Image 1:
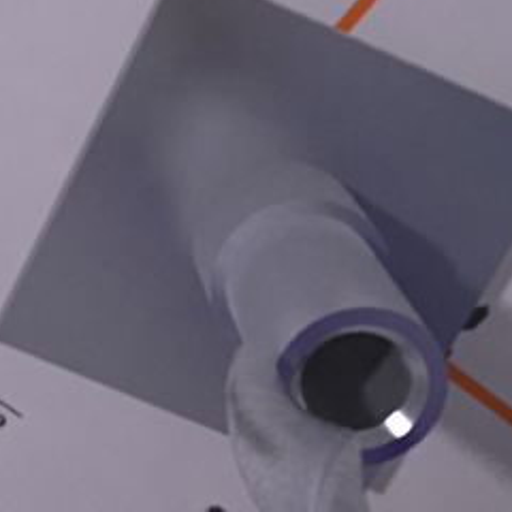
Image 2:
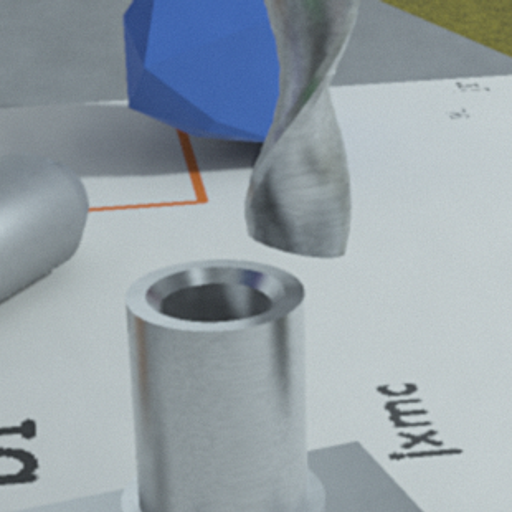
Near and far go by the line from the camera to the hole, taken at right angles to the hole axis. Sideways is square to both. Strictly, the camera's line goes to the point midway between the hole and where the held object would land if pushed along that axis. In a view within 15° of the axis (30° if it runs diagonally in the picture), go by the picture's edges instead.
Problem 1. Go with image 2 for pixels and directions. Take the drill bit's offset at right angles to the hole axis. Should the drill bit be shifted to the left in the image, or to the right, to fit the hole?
It should be shifted to the left.
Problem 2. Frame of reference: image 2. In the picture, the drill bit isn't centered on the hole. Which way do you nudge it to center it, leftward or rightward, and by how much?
Leftward, 9.0 mm
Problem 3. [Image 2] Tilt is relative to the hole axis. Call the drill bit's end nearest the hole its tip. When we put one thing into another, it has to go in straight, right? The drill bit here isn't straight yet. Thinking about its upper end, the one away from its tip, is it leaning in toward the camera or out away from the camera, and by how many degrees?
In toward the camera, 6 degrees.
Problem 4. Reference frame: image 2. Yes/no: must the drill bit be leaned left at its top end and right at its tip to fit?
yes
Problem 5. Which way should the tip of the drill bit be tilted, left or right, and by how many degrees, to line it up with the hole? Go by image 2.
Right, 3 degrees
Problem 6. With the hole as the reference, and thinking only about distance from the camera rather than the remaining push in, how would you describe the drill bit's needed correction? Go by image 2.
Closer to the camera
